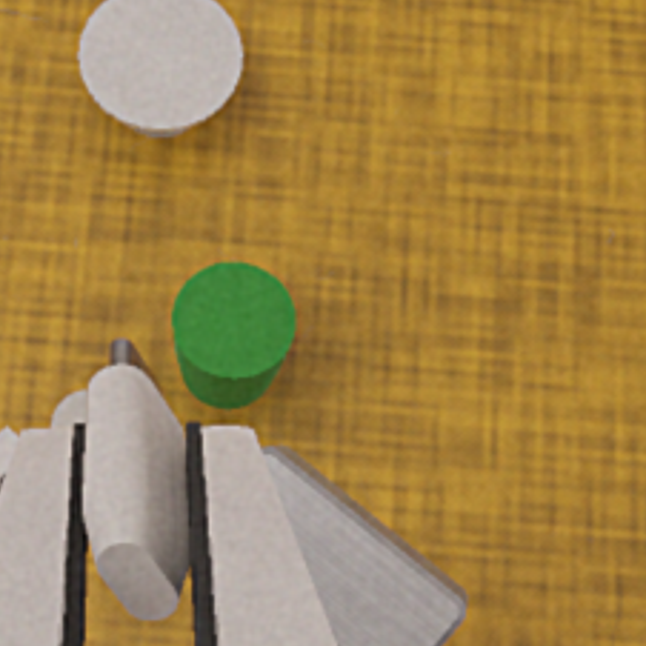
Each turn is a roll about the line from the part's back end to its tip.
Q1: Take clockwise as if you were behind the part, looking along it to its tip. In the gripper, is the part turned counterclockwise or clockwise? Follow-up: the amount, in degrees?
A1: Counterclockwise, 30°
